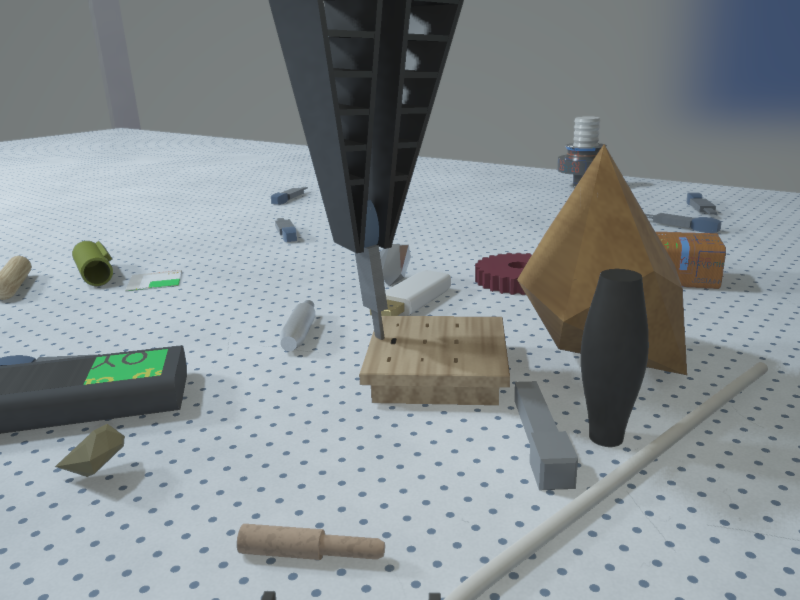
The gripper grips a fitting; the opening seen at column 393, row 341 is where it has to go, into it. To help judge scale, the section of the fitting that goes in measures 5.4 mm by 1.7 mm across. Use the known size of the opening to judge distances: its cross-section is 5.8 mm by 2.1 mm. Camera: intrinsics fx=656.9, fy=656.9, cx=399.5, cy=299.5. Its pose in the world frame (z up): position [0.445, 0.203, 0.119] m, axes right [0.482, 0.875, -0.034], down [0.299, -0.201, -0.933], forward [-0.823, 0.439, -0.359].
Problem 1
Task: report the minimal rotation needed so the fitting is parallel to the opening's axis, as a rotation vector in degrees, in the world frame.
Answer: [-4, 3, 0]

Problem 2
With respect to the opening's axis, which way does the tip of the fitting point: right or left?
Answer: Right

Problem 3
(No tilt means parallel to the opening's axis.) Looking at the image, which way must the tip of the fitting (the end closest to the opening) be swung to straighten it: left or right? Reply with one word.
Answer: left

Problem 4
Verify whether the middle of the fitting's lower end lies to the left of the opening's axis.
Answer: Yes

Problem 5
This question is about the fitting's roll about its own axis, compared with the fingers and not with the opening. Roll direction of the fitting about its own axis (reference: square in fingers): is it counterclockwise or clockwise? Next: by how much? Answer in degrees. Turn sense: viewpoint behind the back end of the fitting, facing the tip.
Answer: Hard to tell from this view: probably between 7 deg clockwise and 27 deg counterclockwise. I'd look again from closer, or from another side.

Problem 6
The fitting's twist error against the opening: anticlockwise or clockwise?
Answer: The twist error is anticlockwise.

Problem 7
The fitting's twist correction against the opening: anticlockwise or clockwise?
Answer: The twist correction is clockwise.
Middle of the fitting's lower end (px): [380, 338]
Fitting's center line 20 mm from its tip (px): [372, 290]
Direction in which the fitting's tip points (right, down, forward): [0.13, 0.93, 0.34]
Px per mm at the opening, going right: 2.6

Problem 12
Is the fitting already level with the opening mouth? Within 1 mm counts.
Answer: Yes
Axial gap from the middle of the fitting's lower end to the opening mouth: 0.3 mm
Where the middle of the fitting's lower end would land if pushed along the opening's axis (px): [380, 338]
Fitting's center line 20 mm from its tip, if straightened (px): [377, 290]
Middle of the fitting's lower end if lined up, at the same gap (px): [393, 340]
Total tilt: 5 deg
